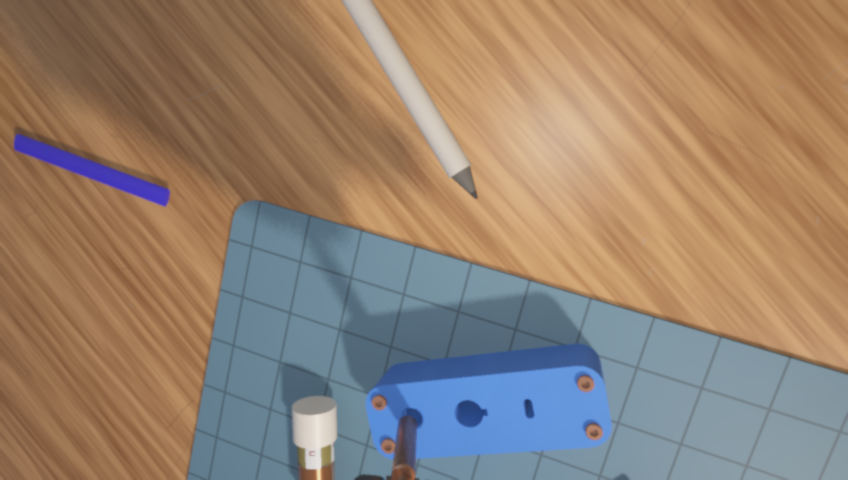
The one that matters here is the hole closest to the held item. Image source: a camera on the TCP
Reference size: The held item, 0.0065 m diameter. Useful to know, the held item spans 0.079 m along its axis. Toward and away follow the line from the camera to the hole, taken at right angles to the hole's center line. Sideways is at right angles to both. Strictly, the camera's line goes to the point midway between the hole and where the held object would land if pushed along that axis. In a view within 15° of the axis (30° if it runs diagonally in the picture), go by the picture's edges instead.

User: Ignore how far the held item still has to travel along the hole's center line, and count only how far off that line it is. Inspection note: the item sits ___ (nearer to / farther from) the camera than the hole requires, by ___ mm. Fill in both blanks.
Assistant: Farther from, 1 mm
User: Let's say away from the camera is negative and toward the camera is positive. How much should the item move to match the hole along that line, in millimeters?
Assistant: +1 mm
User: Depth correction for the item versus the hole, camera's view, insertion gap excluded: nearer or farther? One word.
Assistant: nearer
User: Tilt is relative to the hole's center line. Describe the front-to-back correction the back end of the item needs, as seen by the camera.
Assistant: Leaning away from the camera
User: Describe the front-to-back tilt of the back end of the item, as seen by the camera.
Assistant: Leaning toward the camera
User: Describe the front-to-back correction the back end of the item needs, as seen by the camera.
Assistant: Leaning away from the camera
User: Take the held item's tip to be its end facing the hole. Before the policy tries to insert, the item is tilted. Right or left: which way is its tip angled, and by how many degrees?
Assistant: Left, 10 degrees
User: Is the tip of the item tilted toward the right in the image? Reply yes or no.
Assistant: no
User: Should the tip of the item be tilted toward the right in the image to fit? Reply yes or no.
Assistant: yes
